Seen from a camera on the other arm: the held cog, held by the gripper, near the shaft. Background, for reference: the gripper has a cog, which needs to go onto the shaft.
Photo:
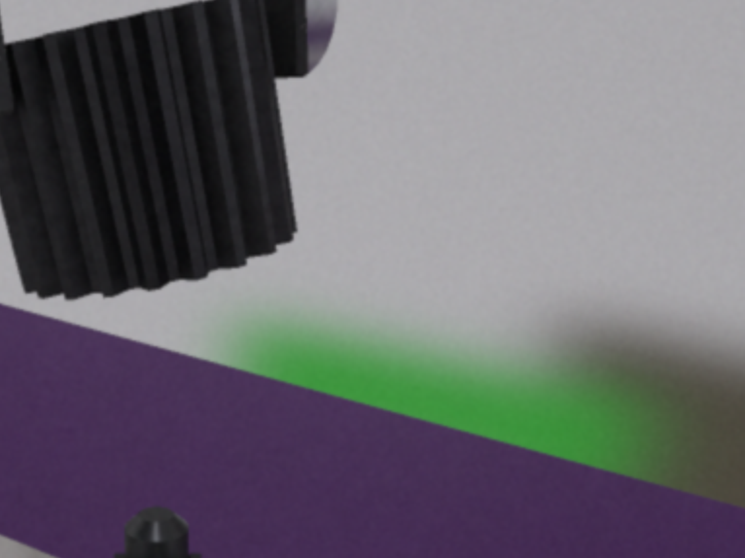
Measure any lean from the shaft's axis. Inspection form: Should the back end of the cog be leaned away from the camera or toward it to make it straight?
The back end should be leaned 2° away from the camera.
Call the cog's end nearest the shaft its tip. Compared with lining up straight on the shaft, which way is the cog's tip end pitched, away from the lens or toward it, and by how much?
Away from the lens, 2°
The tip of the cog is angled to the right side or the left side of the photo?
It is angled to the right side.
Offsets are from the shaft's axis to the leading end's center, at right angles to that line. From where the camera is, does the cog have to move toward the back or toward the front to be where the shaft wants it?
back
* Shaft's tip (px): (156, 514)
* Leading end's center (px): (158, 256)
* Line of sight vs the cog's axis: 78°
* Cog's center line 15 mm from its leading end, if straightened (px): (156, 85)
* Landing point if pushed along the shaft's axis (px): (160, 519)
